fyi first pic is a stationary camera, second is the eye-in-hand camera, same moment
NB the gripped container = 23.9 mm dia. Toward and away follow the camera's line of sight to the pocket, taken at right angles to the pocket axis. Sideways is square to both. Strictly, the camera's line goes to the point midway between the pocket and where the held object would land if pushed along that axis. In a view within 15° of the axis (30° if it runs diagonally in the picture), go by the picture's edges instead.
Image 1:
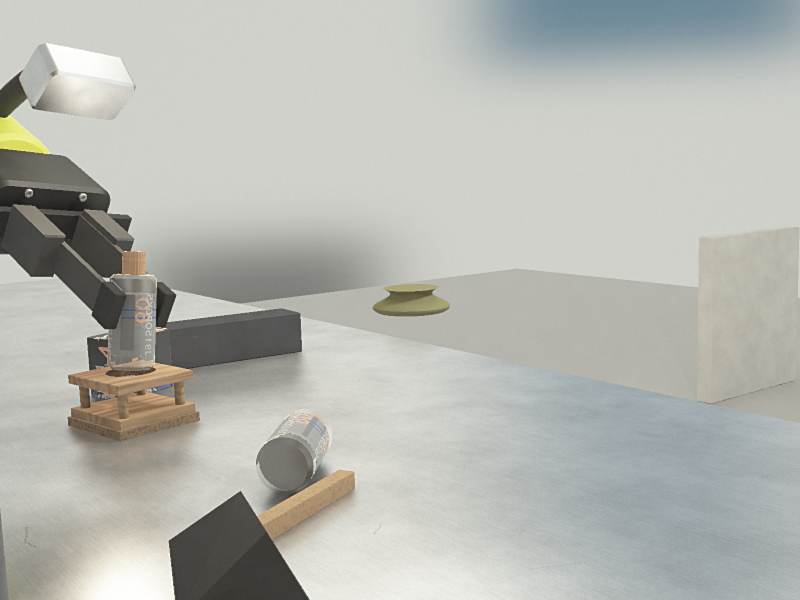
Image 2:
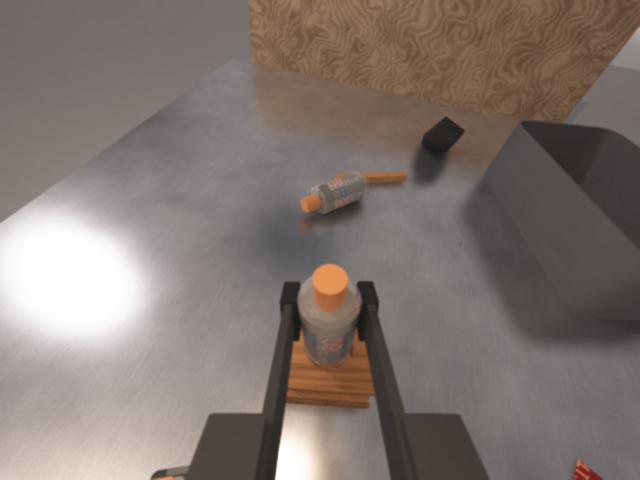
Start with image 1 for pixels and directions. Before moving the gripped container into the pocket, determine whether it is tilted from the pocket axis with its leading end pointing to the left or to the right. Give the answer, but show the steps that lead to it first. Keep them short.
Leading end at (131, 368)
50 mm back along its center line: (133, 273)
If it were straight, that would be at (124, 274)
The difference has a component of 9.5 px to the right
At about 1.99 px/mm, that's 9.5 / 1.99 = 4.8 mm
Its upper end leans asin(4.8 / 50) = 6° that way, so its leading end points to the left
So: left

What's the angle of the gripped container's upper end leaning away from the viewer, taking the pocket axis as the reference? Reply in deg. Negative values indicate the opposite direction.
4
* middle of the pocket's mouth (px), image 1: (130, 371)
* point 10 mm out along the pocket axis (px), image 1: (129, 352)
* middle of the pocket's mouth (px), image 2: (328, 343)
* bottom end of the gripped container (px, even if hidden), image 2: (328, 342)
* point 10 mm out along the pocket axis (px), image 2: (331, 336)
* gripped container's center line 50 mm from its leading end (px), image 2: (329, 295)
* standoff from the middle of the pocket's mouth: 1.4 mm
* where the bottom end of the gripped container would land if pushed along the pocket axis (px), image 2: (327, 343)
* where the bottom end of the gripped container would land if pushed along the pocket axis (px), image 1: (131, 371)

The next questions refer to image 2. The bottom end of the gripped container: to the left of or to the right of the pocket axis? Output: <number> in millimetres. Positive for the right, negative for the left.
-0.4

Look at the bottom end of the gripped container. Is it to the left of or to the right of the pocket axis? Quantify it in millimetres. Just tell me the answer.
left, 0.4 mm
